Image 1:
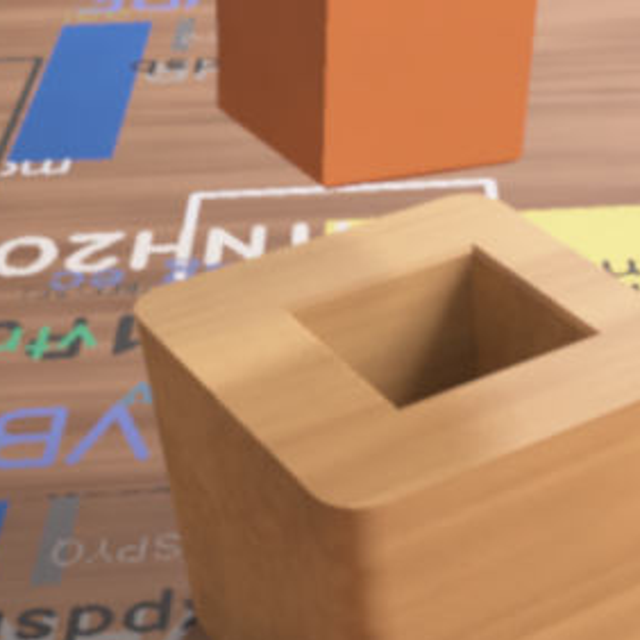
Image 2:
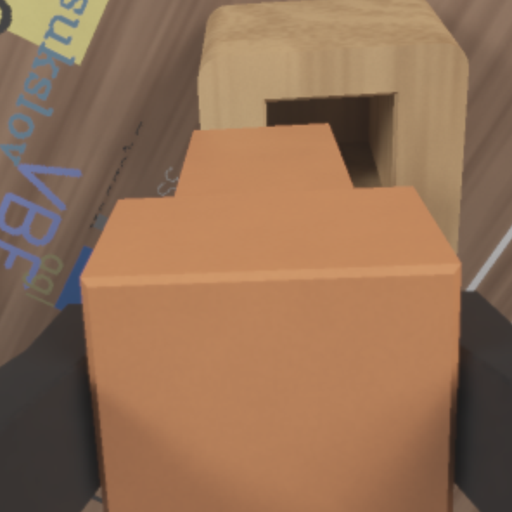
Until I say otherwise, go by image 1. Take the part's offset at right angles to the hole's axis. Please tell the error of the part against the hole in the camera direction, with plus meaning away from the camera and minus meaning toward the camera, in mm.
+17 mm

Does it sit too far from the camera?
Yes.

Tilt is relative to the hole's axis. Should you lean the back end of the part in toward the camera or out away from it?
toward

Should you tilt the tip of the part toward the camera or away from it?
away

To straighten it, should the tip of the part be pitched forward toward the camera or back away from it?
The tip should be pitched back away from the camera.

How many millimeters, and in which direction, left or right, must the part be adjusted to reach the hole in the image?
9 mm, right

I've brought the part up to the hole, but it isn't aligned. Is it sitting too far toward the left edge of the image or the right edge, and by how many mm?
The left edge, 9 mm

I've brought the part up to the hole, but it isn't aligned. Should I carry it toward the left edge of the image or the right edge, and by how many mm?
The right edge, 9 mm

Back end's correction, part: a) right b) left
b

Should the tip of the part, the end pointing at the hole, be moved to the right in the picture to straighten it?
Yes
